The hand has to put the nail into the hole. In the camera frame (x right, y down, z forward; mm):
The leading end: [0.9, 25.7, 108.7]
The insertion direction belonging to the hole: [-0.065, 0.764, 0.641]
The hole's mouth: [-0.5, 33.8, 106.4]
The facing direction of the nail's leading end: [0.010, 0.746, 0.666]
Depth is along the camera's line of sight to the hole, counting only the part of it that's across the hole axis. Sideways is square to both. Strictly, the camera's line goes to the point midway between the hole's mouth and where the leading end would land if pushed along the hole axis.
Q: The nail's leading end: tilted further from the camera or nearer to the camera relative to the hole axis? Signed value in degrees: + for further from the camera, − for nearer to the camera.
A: 2
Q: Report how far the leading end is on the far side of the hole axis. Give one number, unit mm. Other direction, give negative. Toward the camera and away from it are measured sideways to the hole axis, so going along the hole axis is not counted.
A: 7
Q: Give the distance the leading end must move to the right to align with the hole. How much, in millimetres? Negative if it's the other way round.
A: 0
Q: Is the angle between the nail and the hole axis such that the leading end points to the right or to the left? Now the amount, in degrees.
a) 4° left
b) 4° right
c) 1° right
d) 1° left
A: b
